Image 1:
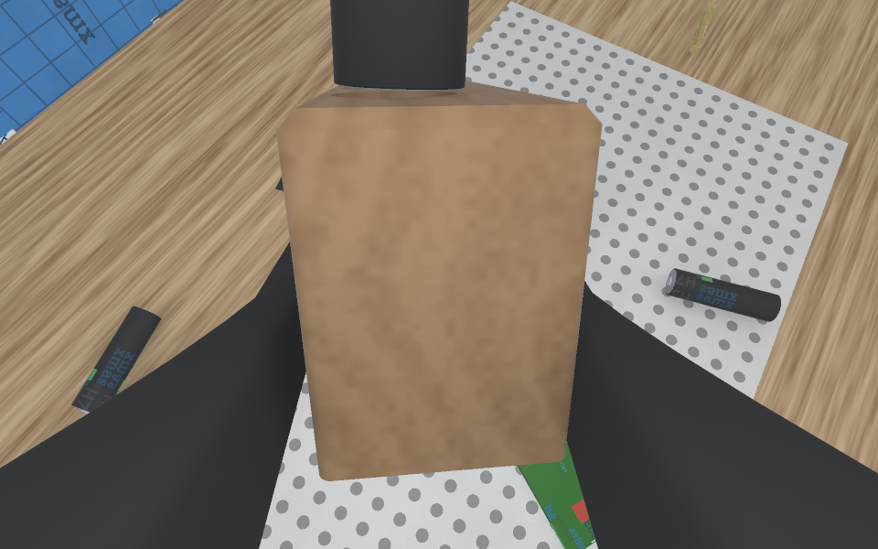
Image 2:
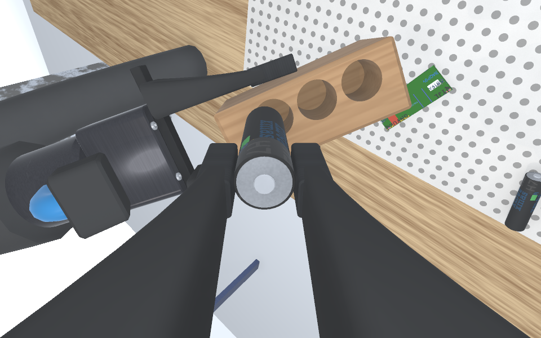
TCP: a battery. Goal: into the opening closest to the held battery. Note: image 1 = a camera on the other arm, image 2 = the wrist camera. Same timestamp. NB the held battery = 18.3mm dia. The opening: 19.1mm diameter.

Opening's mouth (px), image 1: [394, 93]
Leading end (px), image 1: [400, 86]
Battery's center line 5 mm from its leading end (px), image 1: [400, 47]
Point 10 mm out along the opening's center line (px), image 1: [391, 20]
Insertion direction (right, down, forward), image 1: [0.01, 0.92, 0.38]
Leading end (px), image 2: [264, 125]
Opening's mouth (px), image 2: [273, 118]
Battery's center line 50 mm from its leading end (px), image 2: [264, 163]
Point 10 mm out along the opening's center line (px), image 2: [274, 123]
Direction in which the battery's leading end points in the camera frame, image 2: [-0.02, -0.39, 0.92]
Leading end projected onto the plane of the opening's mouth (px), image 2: [264, 124]
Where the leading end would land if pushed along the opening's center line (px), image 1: [400, 95]

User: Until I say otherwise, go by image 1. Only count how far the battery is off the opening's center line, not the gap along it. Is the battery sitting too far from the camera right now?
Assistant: No

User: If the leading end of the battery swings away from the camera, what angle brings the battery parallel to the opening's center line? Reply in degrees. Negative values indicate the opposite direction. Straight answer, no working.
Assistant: -1

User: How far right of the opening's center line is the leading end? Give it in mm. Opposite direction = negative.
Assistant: 0.9

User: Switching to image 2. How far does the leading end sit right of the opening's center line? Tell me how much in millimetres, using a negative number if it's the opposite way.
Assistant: -4.5

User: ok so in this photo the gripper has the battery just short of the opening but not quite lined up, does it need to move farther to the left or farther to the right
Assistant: farther to the right
